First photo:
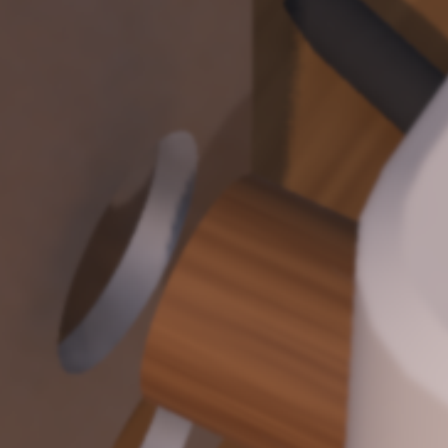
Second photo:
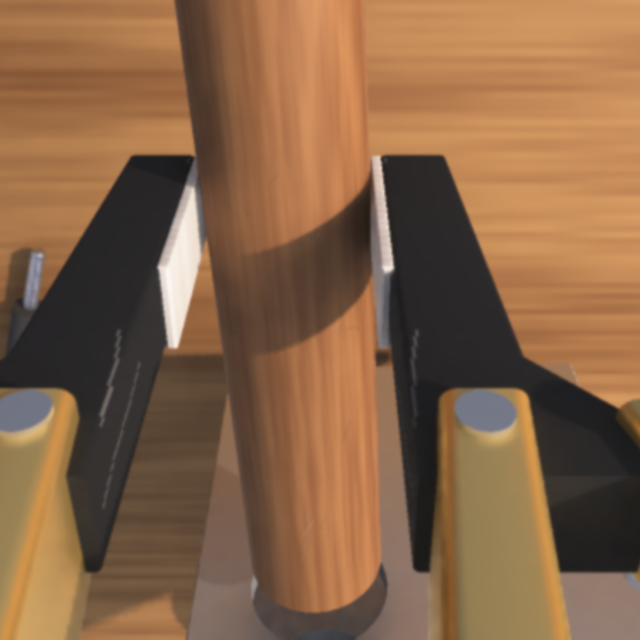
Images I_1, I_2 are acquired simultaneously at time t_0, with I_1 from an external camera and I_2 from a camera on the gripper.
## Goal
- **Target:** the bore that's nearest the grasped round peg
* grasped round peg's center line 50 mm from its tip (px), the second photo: (295, 307)
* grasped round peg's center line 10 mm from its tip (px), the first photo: (304, 337)
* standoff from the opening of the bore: 7.3 mm
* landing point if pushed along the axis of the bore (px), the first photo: (130, 253)
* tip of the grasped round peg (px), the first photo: (202, 289)
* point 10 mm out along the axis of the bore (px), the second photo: (317, 544)
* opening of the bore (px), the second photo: (319, 584)
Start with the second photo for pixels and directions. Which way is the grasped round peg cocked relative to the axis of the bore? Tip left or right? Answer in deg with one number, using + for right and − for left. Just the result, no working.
1.4
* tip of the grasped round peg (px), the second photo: (316, 554)
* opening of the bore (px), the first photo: (128, 254)
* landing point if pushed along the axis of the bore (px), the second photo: (317, 583)
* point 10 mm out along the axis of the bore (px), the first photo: (227, 303)
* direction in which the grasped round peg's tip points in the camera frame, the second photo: [0.05, 0.88, 0.47]
